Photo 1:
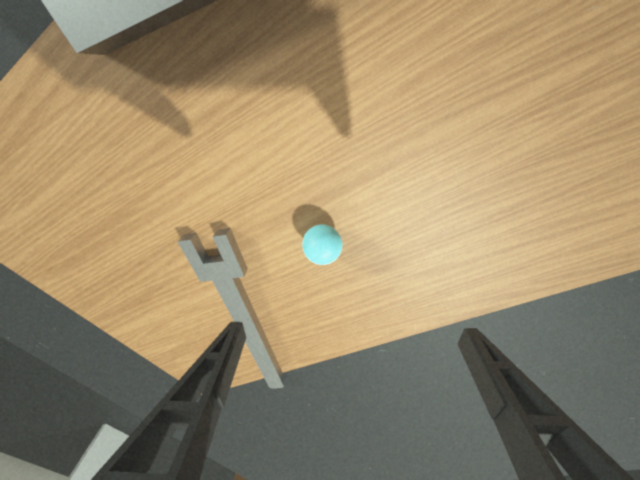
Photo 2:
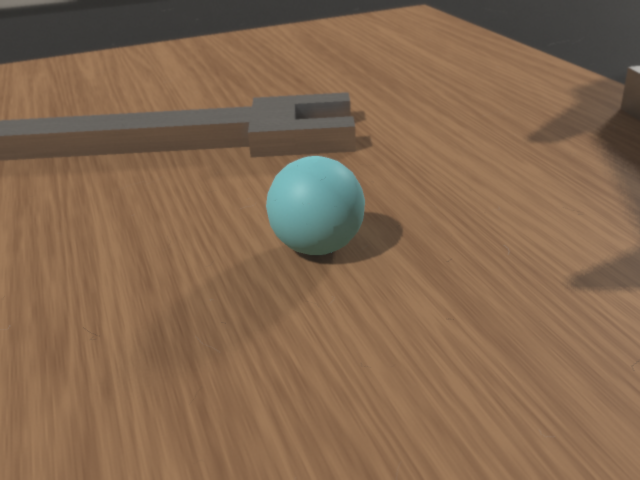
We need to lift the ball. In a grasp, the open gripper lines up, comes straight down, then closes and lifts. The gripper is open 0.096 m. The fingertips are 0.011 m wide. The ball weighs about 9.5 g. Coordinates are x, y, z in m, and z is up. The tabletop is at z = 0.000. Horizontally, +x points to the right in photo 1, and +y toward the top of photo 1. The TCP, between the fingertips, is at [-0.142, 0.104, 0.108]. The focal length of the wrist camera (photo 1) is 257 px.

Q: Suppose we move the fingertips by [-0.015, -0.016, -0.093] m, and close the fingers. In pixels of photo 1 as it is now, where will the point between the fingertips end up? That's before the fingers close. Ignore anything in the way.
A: [322, 245]

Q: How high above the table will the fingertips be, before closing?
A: 0.016 m

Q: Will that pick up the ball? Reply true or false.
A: true

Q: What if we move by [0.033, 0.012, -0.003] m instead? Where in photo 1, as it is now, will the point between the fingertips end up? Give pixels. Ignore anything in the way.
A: [429, 310]

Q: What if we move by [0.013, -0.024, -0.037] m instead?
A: [366, 307]
